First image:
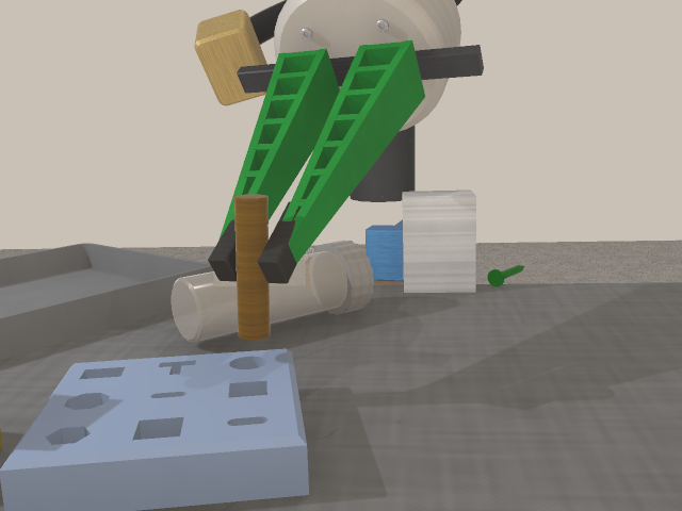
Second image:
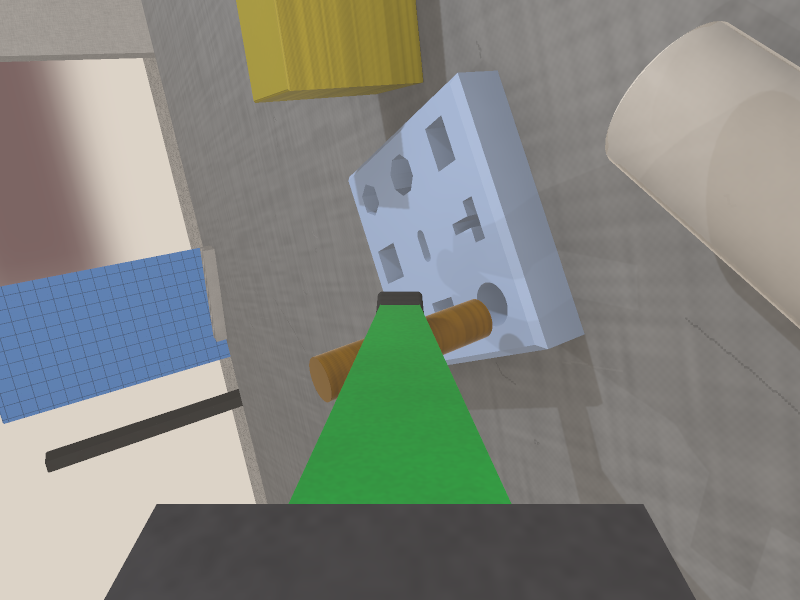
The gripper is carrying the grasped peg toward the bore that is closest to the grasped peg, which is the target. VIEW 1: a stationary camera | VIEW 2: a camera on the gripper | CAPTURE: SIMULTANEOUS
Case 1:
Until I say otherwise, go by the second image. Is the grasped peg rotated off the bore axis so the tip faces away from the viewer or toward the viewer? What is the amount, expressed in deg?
1° toward
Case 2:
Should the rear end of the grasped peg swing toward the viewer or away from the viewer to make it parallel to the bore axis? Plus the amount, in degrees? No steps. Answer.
1° toward
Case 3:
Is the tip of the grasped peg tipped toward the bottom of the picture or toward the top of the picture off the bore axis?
Up
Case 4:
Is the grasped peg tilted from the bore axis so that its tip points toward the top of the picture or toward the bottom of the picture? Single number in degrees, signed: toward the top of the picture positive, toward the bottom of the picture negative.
2
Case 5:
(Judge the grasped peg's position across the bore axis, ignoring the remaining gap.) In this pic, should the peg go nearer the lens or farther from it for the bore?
Farther
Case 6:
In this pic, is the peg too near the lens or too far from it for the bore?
Too near
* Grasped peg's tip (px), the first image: (254, 334)
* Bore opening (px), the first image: (248, 362)
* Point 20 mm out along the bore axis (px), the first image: (244, 304)
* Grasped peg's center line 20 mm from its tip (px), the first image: (252, 276)
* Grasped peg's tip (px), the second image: (478, 318)
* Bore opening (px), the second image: (491, 304)
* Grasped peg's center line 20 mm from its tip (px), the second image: (416, 342)
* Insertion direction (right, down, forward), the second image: [0.83, -0.24, 0.50]
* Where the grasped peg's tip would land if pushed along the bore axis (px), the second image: (502, 310)
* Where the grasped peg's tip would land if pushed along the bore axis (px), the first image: (255, 358)
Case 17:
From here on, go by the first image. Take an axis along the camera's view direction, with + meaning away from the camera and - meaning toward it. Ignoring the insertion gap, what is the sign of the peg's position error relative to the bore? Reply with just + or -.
+
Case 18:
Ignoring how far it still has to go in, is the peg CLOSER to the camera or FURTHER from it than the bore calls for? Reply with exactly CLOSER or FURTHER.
FURTHER
